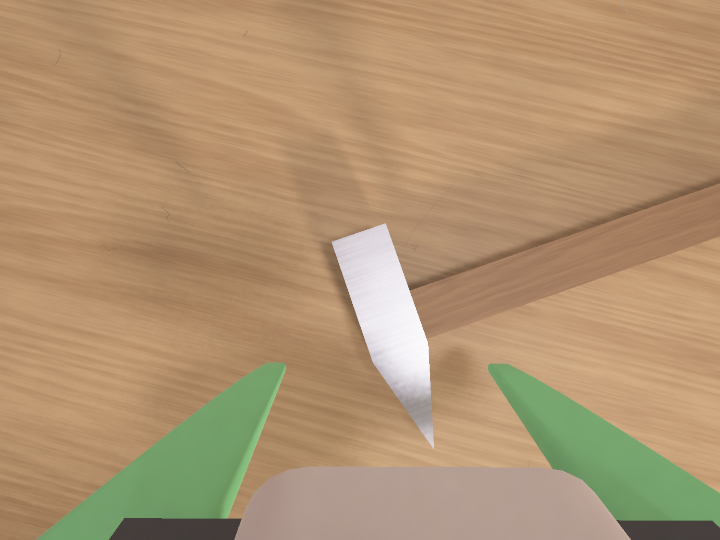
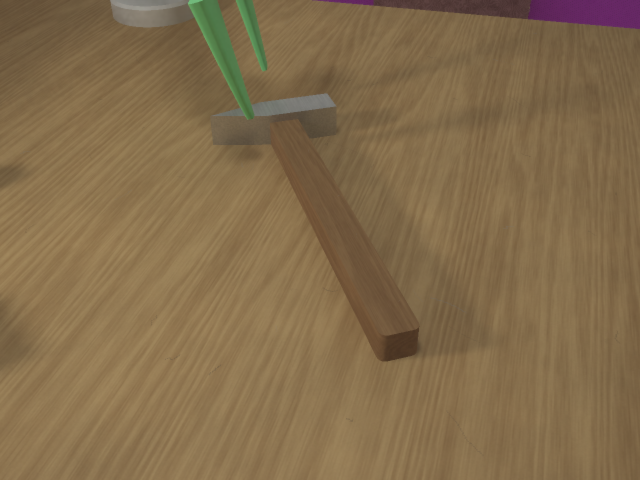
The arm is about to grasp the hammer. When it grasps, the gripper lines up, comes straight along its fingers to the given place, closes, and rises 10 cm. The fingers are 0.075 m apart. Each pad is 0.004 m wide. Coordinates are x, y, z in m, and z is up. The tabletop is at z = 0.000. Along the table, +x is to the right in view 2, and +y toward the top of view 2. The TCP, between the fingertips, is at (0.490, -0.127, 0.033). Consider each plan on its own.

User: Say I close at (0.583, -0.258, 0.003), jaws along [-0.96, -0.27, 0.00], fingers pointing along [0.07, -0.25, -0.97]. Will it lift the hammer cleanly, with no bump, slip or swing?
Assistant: No

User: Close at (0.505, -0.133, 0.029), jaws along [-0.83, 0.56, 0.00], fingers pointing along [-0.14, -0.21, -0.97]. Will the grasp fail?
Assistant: Yes.
